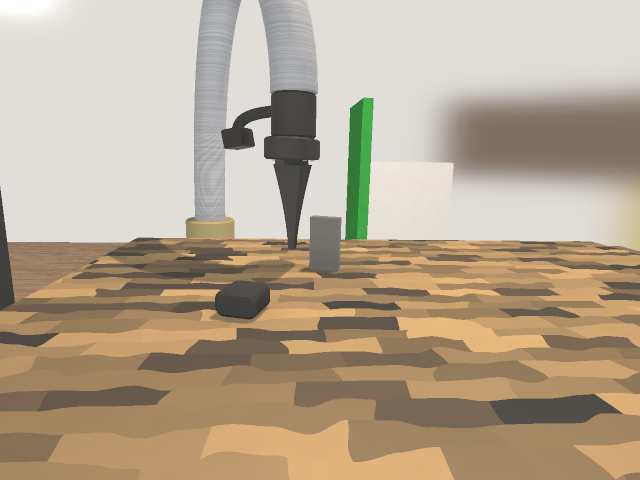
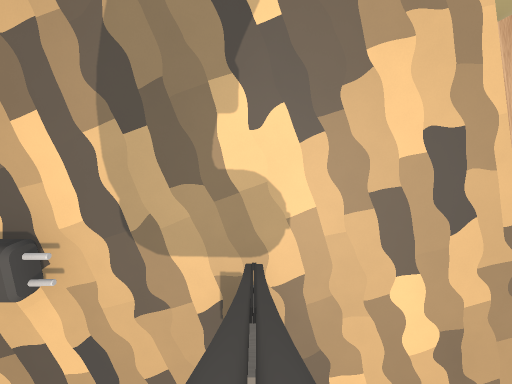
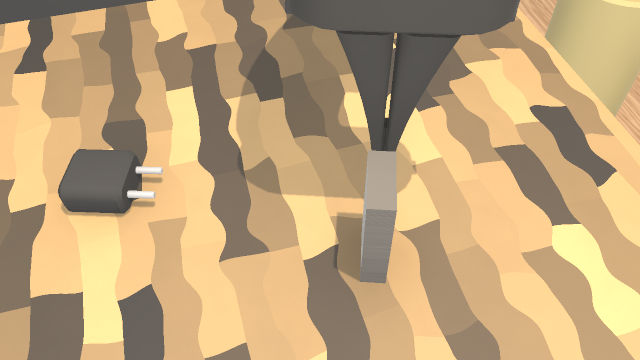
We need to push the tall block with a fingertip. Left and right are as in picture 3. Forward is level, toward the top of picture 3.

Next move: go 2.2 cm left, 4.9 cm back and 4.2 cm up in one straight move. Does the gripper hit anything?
Yes
